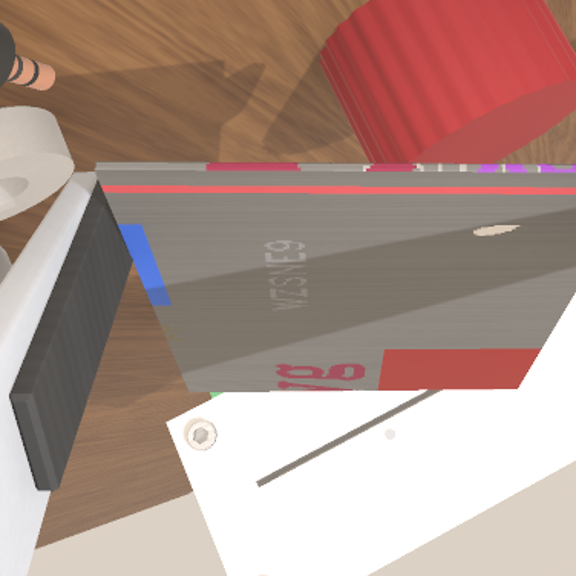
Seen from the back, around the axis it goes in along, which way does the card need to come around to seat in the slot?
Counterclockwise
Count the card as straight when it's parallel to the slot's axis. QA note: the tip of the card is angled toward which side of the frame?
Left
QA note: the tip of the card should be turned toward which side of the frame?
Right
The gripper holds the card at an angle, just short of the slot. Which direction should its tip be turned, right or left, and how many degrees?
Right, 5 degrees
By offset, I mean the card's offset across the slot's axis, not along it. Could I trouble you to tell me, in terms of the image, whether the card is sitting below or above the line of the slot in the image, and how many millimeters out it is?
Above, 4 mm
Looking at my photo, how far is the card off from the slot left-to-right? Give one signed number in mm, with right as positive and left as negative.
-3 mm
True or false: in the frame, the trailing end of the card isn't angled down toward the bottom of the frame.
True
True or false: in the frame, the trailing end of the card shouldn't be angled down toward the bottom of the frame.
False
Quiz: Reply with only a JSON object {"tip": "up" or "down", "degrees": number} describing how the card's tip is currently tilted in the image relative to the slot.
{"tip": "down", "degrees": 12}
